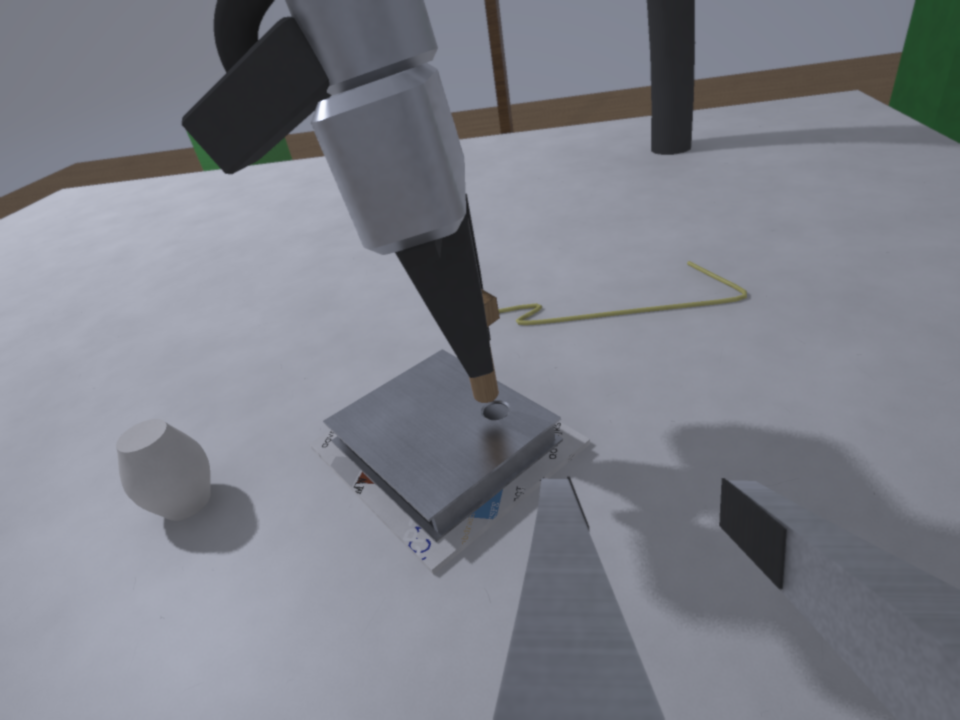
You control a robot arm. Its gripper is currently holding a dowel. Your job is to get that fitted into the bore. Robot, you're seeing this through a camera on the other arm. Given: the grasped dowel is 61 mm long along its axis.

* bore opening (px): (495, 410)
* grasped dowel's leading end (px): (486, 393)
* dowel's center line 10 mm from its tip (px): (483, 379)
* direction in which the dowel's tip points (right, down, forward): [0.14, 0.70, 0.70]
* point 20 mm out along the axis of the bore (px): (490, 379)
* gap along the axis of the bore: 14 mm
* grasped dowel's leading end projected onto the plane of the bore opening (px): (489, 413)
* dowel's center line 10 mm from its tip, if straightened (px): (483, 377)
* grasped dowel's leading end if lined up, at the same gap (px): (491, 389)
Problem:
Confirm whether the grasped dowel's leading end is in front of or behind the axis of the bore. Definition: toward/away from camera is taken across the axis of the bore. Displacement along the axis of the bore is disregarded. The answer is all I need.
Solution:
in front
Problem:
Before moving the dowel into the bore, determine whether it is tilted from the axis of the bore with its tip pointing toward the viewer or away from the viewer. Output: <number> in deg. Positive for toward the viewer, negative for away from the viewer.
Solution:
-9.4
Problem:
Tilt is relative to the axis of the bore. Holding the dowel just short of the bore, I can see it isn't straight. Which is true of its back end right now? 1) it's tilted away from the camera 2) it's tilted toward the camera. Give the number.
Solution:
2
